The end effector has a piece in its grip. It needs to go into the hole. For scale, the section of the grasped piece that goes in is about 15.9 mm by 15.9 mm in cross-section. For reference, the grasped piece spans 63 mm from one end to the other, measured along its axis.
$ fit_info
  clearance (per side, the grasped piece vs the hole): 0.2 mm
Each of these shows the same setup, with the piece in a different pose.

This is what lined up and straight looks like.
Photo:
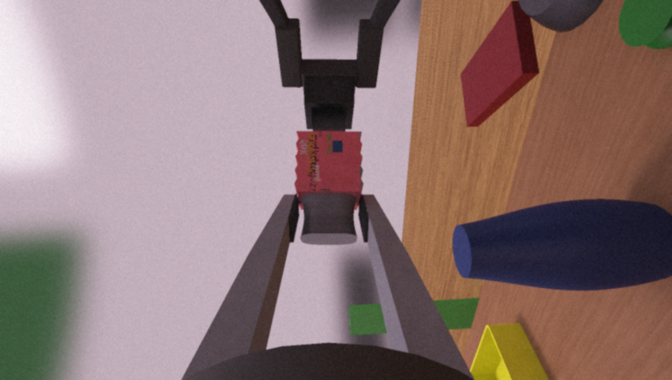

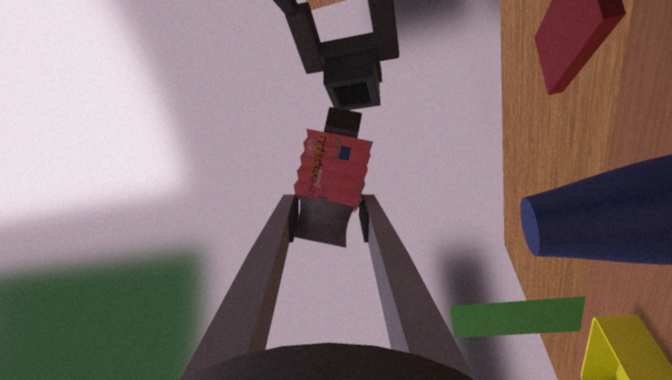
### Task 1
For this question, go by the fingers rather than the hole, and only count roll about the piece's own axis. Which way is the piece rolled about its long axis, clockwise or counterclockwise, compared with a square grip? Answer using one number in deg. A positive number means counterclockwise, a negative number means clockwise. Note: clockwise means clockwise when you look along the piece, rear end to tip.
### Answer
+1
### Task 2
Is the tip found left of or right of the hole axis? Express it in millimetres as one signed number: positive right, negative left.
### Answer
-4.1
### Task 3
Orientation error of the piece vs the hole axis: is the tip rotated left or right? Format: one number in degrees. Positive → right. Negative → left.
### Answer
+12

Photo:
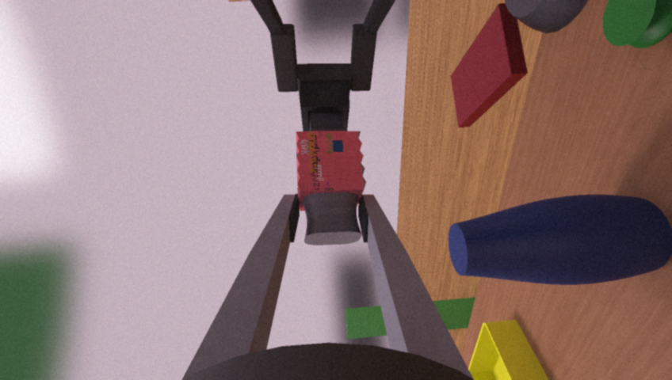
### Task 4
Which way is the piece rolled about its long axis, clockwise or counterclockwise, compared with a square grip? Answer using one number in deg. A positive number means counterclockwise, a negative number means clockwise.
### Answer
-4
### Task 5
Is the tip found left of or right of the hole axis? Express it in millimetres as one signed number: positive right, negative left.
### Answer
0.0
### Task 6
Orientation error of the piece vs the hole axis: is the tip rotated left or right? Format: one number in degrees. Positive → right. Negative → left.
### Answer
-2

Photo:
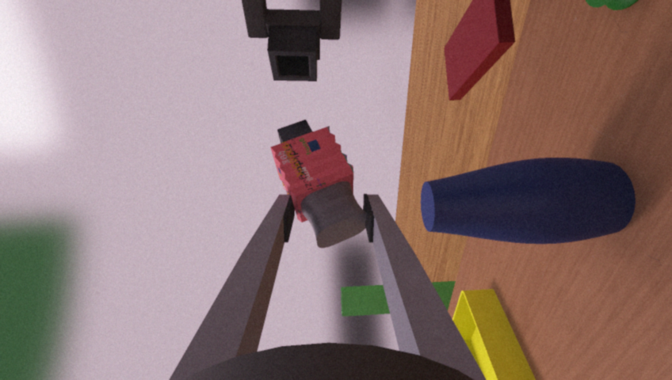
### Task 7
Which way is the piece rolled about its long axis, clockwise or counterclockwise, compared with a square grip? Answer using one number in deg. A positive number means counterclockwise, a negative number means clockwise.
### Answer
+3
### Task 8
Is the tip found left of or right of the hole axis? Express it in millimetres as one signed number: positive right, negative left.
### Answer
+1.2
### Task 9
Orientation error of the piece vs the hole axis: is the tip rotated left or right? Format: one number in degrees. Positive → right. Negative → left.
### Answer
-22

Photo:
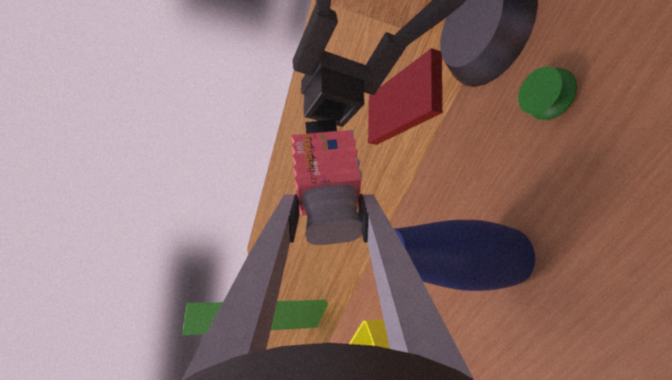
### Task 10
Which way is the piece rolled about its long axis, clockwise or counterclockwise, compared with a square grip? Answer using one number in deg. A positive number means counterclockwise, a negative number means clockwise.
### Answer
+1
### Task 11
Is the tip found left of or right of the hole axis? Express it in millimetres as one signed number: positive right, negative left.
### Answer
-6.6
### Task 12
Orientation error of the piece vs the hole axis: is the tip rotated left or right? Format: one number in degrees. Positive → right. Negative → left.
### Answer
-6

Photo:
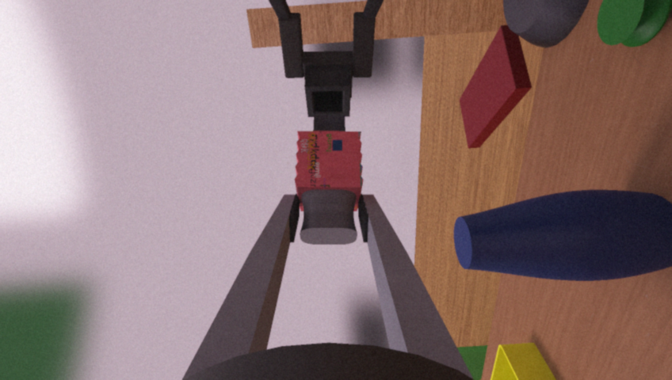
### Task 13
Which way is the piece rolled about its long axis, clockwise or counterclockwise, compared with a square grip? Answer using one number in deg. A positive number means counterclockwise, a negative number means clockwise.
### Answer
0
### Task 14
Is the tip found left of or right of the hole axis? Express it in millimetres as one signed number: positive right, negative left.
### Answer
+0.7
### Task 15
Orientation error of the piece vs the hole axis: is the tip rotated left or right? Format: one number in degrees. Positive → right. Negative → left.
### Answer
0

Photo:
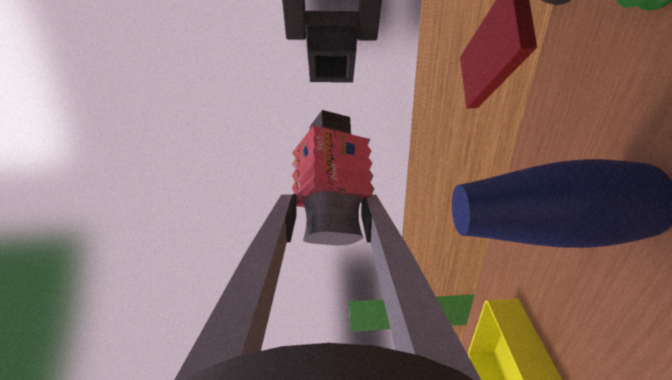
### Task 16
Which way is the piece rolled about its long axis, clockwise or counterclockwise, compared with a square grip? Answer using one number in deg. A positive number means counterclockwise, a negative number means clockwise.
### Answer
-25
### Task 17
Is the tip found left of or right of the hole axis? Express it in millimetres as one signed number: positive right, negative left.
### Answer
-1.1
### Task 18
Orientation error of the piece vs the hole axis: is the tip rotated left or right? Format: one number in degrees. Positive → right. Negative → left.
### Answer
-2

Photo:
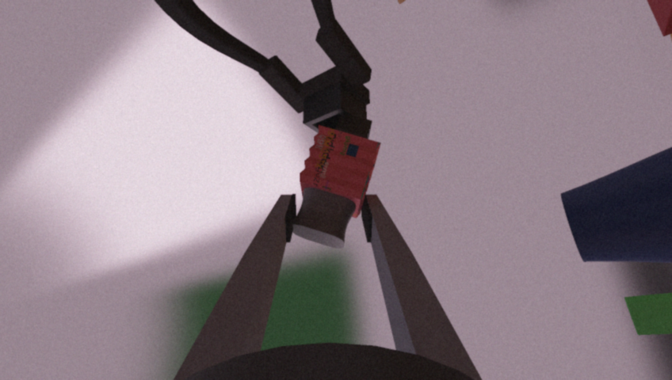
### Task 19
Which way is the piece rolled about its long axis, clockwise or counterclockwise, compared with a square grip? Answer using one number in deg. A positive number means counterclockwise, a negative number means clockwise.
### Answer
0
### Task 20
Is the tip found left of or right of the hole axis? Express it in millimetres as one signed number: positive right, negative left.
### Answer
+10.8
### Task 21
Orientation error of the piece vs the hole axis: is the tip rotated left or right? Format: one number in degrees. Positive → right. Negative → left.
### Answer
+18
